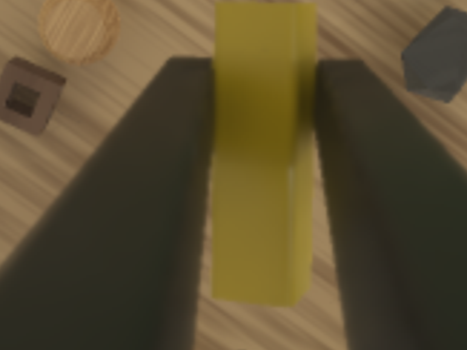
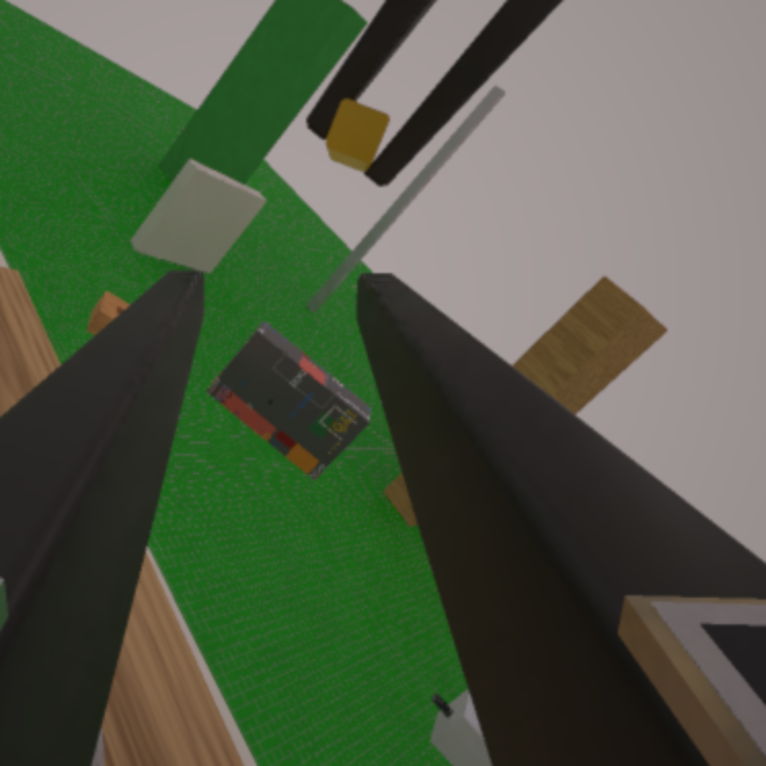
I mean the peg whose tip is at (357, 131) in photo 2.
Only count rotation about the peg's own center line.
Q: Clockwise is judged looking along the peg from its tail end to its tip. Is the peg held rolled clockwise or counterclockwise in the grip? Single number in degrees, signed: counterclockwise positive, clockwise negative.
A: -17.8
